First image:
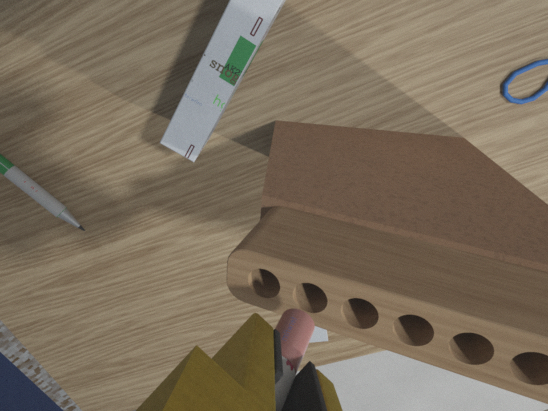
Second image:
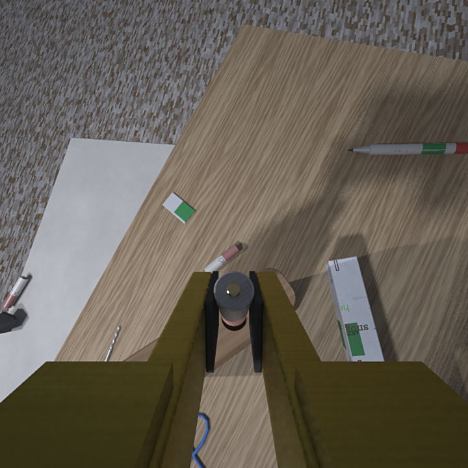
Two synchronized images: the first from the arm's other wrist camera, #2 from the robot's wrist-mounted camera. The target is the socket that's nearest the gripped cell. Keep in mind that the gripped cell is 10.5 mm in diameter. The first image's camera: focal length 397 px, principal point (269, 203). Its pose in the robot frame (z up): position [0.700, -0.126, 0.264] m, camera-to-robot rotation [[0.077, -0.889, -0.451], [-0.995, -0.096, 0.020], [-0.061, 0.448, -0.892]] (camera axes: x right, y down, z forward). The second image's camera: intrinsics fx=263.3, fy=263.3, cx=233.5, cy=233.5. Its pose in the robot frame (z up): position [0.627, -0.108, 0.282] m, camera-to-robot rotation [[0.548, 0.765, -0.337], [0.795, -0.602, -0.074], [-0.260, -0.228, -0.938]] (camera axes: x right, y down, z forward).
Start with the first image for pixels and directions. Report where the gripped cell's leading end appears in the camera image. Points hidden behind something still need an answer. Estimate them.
(298, 322)

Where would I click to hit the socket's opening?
(309, 298)

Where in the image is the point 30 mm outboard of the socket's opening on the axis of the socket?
(277, 366)

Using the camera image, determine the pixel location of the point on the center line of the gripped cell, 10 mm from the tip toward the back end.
(287, 345)

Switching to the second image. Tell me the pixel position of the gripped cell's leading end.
(233, 312)

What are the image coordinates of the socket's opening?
(234, 317)

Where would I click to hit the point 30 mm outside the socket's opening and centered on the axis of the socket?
(234, 307)

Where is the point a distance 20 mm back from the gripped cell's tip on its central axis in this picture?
(233, 305)

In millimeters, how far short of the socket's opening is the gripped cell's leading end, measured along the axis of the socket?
11.5 mm

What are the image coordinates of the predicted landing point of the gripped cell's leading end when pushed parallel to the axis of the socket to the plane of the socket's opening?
(233, 315)

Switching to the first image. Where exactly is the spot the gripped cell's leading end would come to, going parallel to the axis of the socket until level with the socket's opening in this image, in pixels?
(309, 299)

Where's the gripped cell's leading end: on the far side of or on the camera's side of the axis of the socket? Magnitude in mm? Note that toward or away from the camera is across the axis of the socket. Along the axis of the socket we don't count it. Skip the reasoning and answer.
0.5 mm to the far side
